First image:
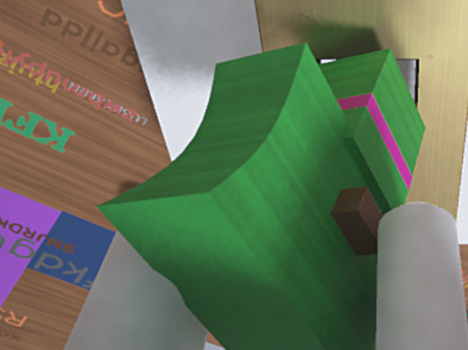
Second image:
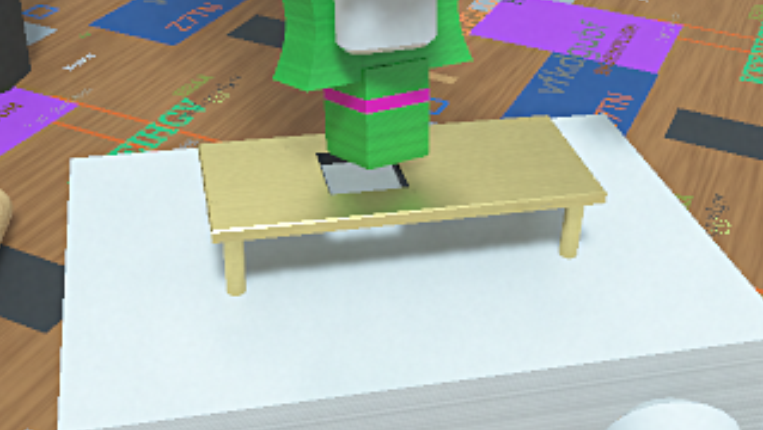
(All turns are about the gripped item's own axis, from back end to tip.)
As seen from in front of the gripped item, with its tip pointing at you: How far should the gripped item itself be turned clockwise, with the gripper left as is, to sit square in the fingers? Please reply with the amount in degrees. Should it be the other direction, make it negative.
-22
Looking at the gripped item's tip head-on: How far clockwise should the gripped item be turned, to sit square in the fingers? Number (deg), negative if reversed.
-22
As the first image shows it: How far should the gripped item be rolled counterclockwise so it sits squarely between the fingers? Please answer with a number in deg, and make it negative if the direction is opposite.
-22
